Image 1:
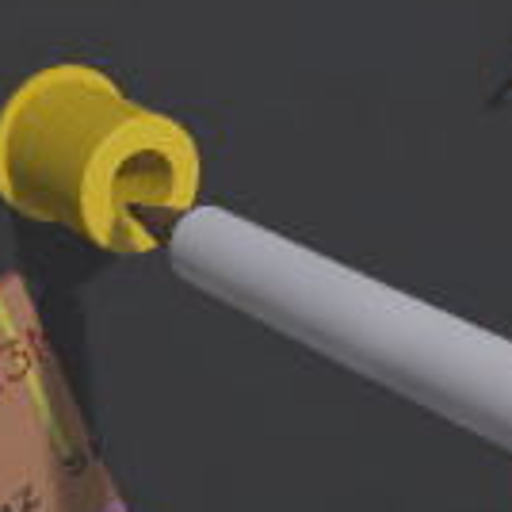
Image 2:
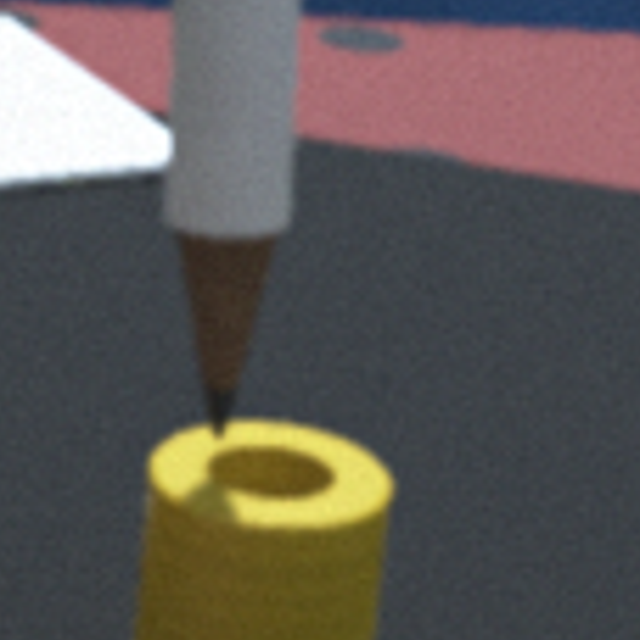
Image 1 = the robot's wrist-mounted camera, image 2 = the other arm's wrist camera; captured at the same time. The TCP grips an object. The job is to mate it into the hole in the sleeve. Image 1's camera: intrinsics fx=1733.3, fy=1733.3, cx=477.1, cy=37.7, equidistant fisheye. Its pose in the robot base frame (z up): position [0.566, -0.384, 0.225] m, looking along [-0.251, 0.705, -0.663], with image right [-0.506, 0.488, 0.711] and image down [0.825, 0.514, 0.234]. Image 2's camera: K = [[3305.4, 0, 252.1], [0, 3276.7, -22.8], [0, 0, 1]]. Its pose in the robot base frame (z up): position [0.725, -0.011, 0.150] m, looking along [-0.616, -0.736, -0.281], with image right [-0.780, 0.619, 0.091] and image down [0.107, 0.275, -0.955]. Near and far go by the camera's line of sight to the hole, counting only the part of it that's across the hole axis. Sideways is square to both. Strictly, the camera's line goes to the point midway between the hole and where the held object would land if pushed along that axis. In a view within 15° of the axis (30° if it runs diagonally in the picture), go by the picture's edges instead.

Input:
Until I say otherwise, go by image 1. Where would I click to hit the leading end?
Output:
(127, 205)
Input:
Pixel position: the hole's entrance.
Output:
(142, 186)
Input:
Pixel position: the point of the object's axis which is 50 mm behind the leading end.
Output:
(331, 308)
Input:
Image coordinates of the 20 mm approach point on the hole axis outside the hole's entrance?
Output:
(222, 228)
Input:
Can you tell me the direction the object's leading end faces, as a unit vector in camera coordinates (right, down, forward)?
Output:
[-0.67, -0.19, 0.72]
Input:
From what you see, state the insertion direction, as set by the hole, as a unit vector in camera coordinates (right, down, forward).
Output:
[-0.71, -0.23, 0.66]
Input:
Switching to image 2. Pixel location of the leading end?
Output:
(218, 436)
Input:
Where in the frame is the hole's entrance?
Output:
(270, 472)
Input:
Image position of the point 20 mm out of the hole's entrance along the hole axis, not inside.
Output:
(291, 266)
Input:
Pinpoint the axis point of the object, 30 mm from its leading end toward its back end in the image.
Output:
(231, 115)
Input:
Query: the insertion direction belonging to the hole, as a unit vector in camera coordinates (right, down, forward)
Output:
[-0.09, 0.96, 0.28]
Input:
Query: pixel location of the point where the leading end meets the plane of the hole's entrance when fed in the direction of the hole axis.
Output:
(215, 467)
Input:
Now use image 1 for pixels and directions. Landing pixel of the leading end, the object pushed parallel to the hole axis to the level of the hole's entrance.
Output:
(115, 199)
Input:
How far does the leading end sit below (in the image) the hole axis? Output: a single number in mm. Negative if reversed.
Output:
4
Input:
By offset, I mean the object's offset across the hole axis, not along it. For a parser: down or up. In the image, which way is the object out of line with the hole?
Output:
down
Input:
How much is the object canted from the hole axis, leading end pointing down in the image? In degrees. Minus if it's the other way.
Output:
1
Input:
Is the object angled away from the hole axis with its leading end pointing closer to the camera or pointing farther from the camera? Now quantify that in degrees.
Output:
Farther, 5°
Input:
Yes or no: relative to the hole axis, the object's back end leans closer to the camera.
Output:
Yes
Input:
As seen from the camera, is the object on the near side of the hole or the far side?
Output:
near
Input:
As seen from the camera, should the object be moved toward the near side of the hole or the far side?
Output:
far
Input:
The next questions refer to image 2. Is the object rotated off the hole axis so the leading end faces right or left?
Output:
Right
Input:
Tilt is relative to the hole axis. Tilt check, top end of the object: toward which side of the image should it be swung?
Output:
Right
